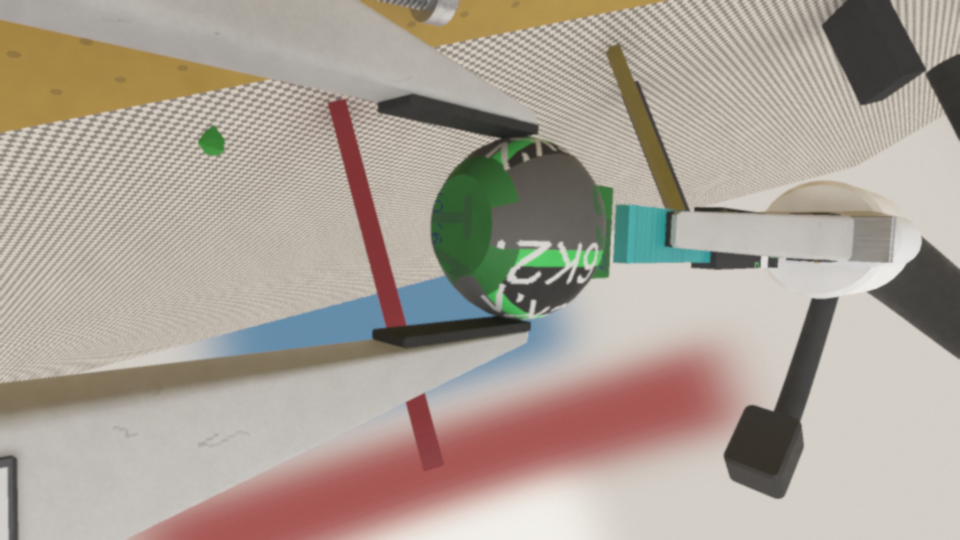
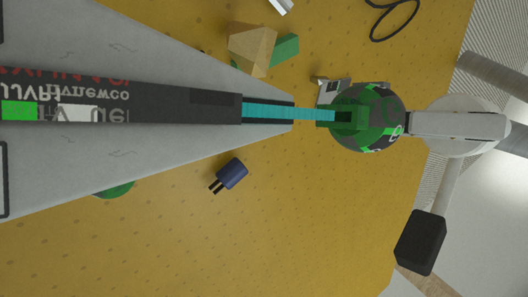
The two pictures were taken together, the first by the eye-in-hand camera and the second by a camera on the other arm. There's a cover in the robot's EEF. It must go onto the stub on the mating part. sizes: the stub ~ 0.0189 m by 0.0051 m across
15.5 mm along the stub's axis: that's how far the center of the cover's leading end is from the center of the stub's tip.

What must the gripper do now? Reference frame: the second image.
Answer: It's lined up and straight, so guide it straight on.
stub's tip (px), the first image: (621, 233)
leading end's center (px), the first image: (593, 232)
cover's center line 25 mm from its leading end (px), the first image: (540, 229)
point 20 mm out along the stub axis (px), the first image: (584, 232)
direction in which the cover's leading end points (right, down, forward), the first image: [0.72, -0.02, 0.70]
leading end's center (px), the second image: (335, 116)
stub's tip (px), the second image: (318, 115)
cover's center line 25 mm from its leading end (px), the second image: (358, 117)
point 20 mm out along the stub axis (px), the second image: (340, 116)
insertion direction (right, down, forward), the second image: [-0.71, 0.04, -0.70]
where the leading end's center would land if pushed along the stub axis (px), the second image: (318, 115)
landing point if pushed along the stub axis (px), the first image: (621, 233)
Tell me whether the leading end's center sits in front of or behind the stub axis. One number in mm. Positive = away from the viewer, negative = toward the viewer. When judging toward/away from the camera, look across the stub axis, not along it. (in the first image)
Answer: 0
